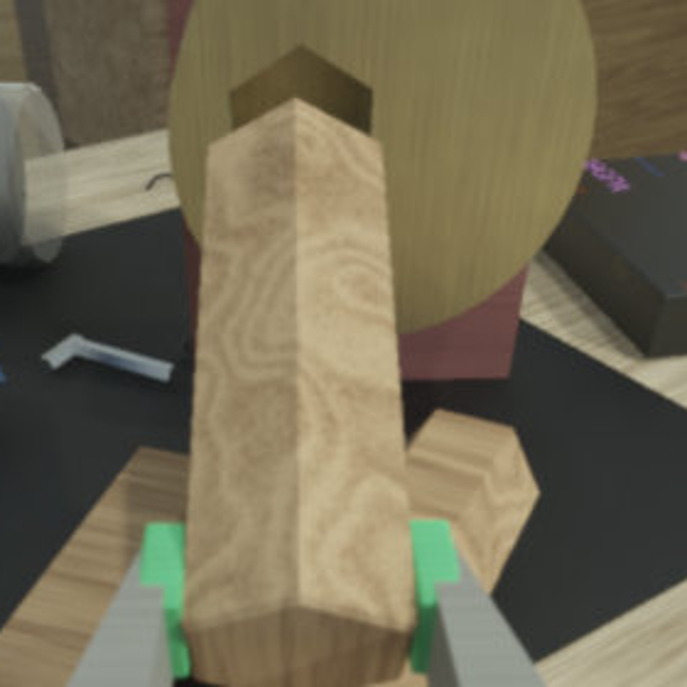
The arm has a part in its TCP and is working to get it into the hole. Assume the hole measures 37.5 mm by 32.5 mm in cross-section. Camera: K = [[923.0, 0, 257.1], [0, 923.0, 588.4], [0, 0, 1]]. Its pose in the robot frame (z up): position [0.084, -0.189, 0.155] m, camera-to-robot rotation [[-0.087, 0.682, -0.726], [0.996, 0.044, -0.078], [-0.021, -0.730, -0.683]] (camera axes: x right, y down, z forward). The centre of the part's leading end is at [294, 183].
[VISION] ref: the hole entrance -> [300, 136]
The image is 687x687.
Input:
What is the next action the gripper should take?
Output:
Tilt the part's back end 3 degrees to the right and 19 degrees toward the viewer, pivoting on its tip. Move the part 2.1 mm to the right and 3.8 mm away from the viewer. Then slide it straight in.

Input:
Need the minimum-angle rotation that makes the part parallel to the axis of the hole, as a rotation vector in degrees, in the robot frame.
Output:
[2, -19, 1]

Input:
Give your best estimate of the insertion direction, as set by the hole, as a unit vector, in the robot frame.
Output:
[-1.00, -0.08, 0.00]

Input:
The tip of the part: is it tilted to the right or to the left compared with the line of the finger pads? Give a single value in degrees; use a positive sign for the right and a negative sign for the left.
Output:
1

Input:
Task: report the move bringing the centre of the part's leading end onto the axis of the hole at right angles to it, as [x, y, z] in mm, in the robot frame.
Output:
[-0.2, 2.4, -3.6]

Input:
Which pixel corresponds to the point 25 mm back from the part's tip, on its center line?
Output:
[294, 276]

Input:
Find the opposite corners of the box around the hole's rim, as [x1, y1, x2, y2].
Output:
[228, 49, 372, 213]

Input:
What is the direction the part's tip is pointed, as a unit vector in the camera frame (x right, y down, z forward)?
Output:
[0.01, -0.89, 0.46]

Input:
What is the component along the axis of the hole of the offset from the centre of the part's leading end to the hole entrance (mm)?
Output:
40.3 mm

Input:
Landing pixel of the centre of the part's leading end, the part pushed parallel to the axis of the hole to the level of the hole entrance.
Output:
[289, 119]
